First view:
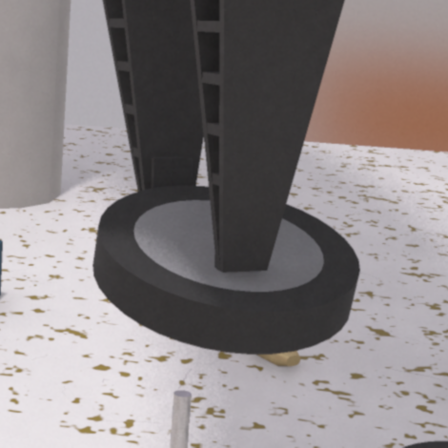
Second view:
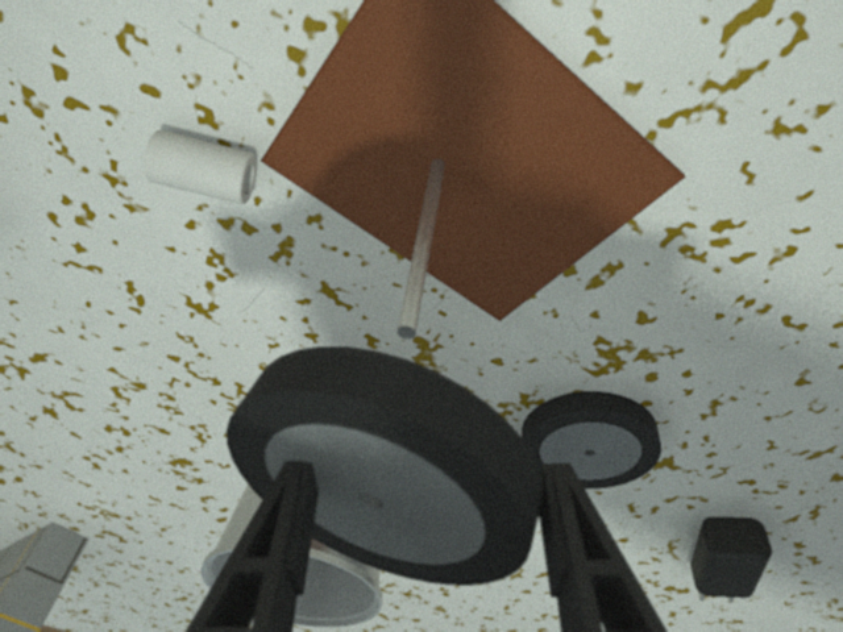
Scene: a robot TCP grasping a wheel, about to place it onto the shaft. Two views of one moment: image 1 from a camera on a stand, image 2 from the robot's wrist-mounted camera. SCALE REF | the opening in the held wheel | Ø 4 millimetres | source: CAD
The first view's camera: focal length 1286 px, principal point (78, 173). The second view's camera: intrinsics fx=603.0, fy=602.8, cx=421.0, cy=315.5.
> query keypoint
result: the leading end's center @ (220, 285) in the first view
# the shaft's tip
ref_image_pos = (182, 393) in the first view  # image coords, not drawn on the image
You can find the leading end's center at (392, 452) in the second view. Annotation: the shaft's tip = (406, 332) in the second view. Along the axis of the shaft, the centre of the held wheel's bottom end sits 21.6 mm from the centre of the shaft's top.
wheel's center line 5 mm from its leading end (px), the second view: (381, 477)
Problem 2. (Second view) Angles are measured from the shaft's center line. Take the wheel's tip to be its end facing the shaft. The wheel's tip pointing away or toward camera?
toward
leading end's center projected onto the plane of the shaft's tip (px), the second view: (409, 356)
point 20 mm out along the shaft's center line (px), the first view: (189, 295)
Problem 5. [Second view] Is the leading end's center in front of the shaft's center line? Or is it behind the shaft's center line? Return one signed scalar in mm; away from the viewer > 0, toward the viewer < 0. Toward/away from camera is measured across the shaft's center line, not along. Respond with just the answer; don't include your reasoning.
6.2
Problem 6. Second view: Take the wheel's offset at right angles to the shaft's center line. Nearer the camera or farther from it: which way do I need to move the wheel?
Nearer the camera.
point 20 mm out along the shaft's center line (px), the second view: (389, 420)
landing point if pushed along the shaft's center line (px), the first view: (212, 390)
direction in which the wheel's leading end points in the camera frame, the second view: [0.33, -0.66, 0.68]
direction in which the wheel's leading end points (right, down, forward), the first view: [-0.12, 0.90, 0.41]
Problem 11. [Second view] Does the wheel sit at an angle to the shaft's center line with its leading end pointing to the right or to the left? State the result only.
right
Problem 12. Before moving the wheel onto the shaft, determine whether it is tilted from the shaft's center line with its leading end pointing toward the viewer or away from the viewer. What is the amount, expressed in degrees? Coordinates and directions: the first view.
11° away
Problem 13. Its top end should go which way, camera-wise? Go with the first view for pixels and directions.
Away from the camera.
